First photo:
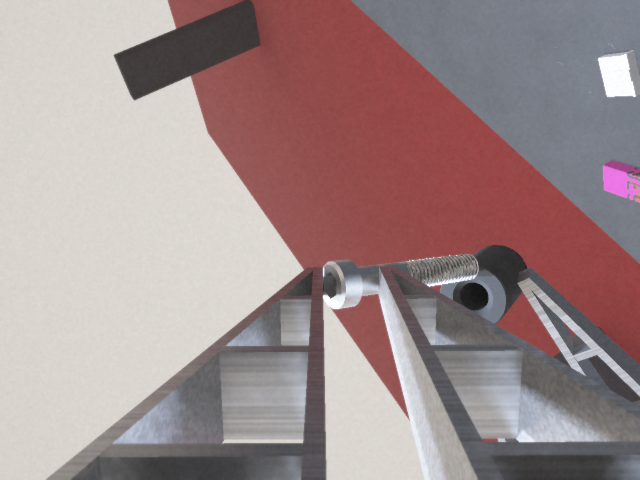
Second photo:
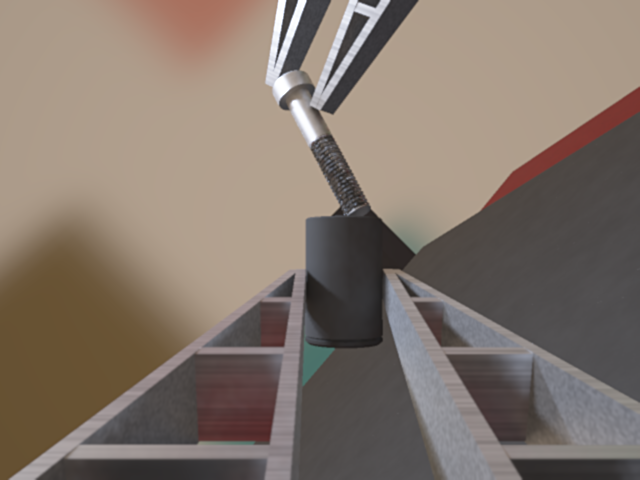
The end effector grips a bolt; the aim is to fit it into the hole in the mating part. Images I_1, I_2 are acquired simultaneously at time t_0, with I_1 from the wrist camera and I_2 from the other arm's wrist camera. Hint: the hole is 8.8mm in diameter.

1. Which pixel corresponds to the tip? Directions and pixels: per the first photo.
(470, 266)
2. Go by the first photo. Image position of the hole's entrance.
(472, 297)
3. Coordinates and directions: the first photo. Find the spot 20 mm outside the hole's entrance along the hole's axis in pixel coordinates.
(452, 317)
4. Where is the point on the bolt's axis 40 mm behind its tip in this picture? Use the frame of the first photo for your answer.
(357, 281)
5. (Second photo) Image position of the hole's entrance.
(343, 218)
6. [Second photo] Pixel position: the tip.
(359, 213)
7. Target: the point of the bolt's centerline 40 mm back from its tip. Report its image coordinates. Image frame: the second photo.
(300, 103)
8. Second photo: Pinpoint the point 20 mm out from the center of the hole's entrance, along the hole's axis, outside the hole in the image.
(343, 144)
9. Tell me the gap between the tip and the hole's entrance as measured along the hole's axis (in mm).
2 mm
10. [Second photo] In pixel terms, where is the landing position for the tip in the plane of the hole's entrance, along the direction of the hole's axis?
(359, 220)
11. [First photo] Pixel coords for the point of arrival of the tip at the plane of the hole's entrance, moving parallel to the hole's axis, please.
(471, 265)
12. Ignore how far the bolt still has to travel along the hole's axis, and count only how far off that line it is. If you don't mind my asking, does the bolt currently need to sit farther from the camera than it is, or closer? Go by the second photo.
closer
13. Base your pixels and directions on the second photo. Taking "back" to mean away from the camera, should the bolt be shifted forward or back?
forward
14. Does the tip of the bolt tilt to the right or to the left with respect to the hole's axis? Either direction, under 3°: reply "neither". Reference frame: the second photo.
right
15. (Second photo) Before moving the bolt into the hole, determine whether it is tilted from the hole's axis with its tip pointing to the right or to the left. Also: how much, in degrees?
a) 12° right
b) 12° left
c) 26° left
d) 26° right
d
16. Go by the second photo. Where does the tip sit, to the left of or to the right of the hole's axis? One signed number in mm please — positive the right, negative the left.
+4
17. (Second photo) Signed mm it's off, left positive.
-4 mm
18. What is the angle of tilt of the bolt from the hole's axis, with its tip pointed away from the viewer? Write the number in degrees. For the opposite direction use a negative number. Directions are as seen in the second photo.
-17
